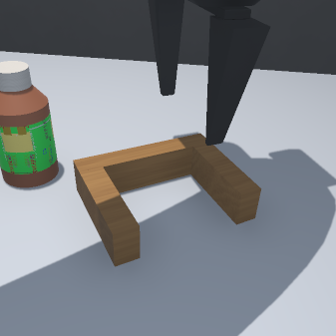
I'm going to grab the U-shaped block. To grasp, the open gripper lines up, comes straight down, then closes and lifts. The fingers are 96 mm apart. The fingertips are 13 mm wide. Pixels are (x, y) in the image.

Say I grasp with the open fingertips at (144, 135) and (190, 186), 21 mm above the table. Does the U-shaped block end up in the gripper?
Yes.
